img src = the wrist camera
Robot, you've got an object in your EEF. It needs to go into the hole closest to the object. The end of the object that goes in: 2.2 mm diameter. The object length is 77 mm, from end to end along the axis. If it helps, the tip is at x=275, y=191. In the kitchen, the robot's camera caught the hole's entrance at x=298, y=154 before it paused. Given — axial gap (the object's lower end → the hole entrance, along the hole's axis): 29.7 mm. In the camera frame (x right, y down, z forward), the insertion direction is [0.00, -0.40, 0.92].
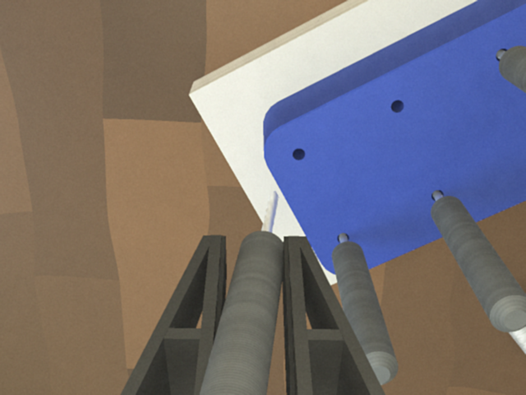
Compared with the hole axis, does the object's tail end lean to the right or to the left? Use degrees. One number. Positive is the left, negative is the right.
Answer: 6
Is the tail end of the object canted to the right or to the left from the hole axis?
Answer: left
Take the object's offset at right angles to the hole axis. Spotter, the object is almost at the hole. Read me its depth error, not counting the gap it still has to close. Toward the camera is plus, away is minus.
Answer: +3.0 mm
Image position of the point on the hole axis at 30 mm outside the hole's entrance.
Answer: x=306, y=200
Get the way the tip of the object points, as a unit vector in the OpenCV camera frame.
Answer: [0.11, -0.40, 0.91]
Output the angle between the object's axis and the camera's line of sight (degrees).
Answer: 24
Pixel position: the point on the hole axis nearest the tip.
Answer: x=306, y=199
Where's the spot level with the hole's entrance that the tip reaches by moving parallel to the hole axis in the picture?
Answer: x=272, y=146
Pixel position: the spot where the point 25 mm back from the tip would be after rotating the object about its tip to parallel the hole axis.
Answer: x=278, y=244
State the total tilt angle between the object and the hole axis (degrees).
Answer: 6
